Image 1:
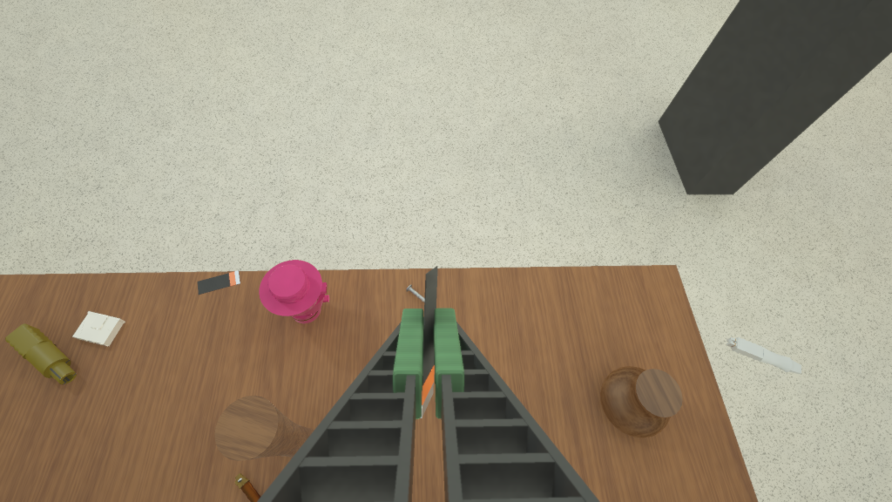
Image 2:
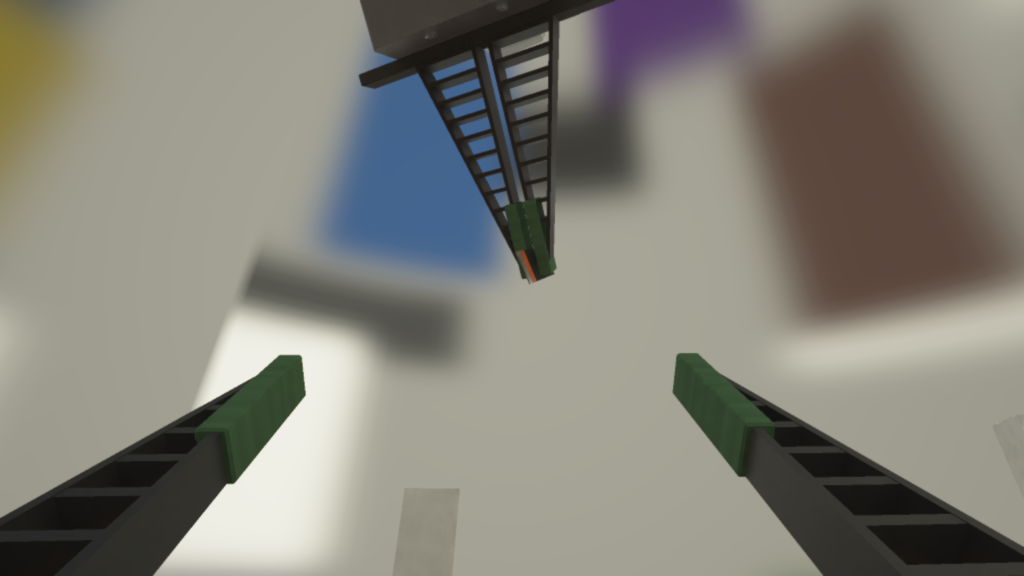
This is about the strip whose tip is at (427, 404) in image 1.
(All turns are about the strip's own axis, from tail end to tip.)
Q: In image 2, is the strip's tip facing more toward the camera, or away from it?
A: toward
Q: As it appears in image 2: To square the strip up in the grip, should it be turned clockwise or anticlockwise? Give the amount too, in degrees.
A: clockwise, 12.2°
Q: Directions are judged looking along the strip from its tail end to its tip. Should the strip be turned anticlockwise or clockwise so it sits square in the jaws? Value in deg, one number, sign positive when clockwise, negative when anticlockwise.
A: -12.2
